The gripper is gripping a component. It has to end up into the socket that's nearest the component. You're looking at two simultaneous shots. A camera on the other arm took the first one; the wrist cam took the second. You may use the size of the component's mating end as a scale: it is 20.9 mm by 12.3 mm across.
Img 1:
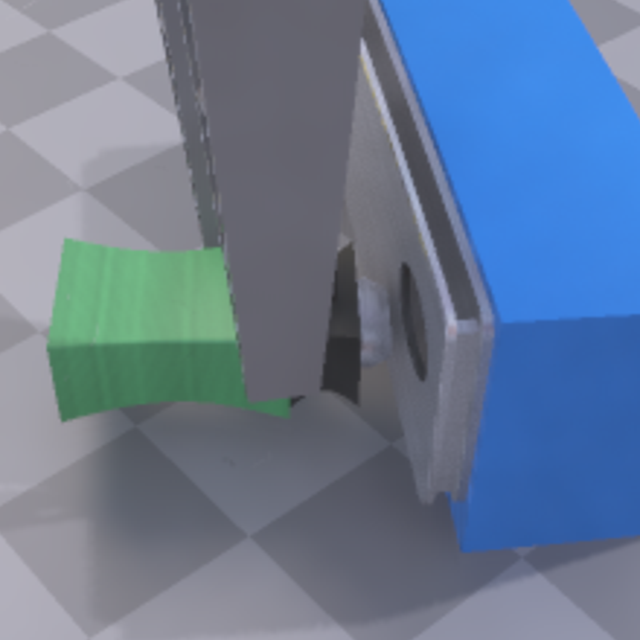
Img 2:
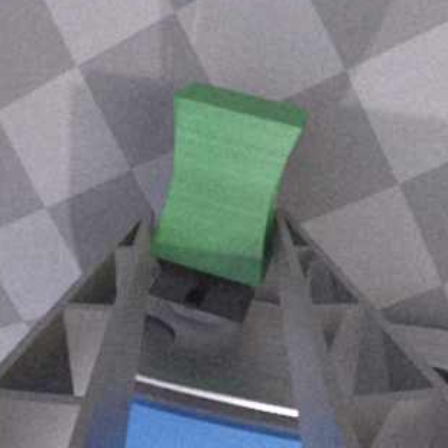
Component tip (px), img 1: (387, 322)
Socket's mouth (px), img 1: (413, 320)
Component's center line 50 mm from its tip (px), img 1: (123, 326)
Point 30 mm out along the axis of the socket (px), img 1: (240, 334)
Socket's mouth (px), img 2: (130, 327)
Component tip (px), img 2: (198, 310)
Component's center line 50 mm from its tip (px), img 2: (234, 146)
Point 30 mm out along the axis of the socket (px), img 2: (134, 229)
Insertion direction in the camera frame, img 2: [-0.09, 0.97, 0.22]
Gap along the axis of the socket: 1.0 mm
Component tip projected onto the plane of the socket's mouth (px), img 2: (197, 313)
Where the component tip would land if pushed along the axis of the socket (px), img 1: (392, 321)
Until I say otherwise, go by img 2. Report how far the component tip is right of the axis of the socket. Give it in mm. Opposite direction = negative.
18.1
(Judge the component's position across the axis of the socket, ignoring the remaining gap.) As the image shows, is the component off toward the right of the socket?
Yes
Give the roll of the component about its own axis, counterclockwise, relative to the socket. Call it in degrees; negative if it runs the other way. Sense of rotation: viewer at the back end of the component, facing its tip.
0
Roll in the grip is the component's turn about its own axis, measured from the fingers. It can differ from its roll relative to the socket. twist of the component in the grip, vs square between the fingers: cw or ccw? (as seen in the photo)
cw
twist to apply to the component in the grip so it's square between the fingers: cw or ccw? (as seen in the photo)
ccw
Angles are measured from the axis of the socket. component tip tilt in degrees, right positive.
-6
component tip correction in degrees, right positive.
6
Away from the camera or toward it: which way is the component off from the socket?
away
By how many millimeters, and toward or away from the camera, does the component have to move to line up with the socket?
9.3 mm toward the camera.
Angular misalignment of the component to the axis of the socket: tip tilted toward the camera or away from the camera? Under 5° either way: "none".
none
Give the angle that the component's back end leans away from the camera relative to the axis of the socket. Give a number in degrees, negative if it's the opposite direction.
-1
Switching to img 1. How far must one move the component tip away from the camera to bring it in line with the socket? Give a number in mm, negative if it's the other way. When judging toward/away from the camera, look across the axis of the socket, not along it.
-20.4
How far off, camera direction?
20.4 mm too far from the camera.
